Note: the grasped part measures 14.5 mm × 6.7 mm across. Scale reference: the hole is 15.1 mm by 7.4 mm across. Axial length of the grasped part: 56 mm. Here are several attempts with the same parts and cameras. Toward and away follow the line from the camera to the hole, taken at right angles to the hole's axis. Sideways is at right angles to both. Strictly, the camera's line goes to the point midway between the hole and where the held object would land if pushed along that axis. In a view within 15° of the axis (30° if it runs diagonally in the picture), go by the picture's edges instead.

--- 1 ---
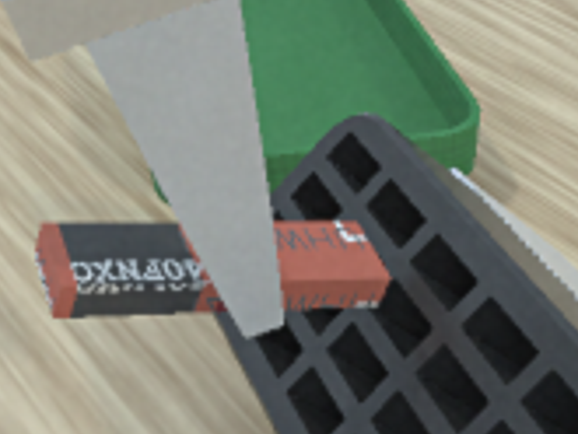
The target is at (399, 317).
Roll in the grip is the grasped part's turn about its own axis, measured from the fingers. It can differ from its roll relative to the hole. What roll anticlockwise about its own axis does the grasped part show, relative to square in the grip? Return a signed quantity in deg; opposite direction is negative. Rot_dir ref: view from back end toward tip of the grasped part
8
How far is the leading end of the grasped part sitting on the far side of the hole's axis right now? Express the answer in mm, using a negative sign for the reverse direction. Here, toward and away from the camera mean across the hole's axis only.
5.7
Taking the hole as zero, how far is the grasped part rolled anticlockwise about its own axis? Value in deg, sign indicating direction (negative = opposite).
-7
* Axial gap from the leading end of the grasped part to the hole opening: 7.8 mm

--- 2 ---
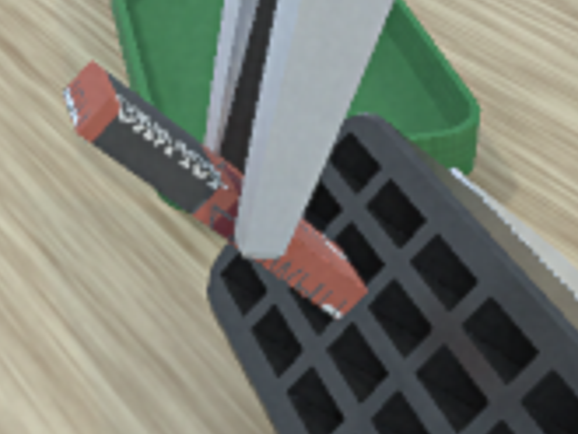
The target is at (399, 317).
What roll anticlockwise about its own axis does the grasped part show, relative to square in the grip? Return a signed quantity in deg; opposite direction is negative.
0
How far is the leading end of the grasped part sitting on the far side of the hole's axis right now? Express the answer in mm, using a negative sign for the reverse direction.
3.7
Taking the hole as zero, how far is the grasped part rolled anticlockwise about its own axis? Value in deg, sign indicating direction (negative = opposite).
0
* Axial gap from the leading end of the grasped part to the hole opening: 12.8 mm
